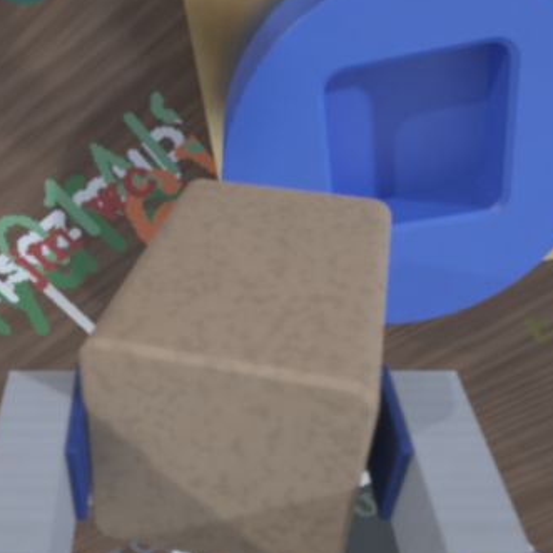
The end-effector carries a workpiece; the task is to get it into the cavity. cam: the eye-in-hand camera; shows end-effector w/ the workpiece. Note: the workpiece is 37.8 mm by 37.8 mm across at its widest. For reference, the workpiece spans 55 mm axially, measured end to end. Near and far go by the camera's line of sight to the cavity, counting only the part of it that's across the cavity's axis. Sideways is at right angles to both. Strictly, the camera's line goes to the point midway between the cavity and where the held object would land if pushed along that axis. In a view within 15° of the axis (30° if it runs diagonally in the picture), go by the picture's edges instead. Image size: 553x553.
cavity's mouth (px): (417, 147)
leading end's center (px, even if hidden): (276, 278)
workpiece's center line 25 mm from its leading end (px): (254, 350)
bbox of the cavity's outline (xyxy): [322, 39, 514, 236]
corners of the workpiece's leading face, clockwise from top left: (190, 180), (388, 203), (355, 366), (186, 338)
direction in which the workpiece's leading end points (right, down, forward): [0.26, -0.57, 0.78]
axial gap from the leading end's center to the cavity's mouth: 41.3 mm
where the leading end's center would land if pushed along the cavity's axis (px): (268, 186)
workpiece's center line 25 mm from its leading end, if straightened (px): (283, 357)

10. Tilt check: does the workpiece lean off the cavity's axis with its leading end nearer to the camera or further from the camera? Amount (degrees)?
7° further

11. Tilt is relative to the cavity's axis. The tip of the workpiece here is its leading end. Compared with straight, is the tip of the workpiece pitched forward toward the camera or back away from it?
The tip is pitched back away from the camera.

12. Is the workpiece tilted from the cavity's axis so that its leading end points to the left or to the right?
right

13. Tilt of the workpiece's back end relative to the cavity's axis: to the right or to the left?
left

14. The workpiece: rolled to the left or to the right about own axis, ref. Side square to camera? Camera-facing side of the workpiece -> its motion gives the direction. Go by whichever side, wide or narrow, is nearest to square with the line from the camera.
left

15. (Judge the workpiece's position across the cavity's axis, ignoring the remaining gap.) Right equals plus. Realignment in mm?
34.5 mm

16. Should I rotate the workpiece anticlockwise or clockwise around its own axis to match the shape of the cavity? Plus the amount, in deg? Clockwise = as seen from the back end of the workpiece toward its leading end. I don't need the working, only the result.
13° anticlockwise
